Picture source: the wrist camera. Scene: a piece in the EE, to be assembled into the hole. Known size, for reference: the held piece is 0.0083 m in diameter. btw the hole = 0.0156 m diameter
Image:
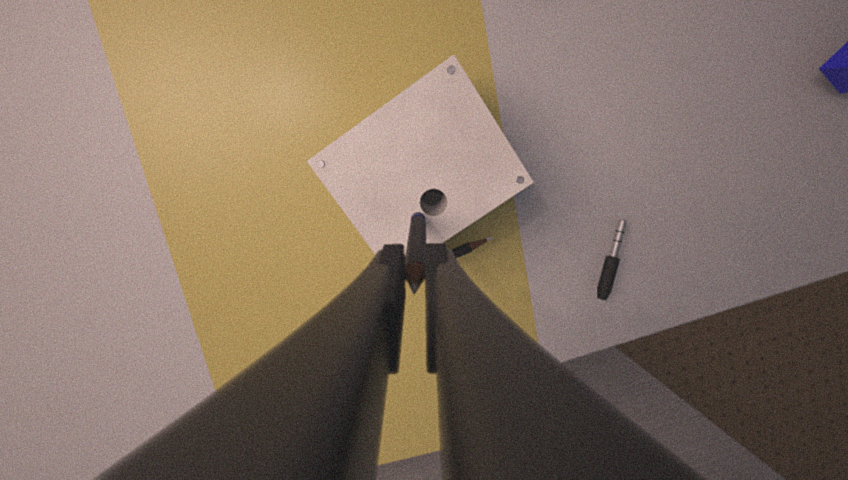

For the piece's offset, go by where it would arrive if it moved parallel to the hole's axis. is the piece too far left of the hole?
yes

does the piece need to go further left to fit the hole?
no

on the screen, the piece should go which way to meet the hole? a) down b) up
b

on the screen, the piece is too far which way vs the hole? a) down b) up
a

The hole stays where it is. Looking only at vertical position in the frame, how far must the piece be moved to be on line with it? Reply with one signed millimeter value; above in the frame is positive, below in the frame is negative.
+9 mm
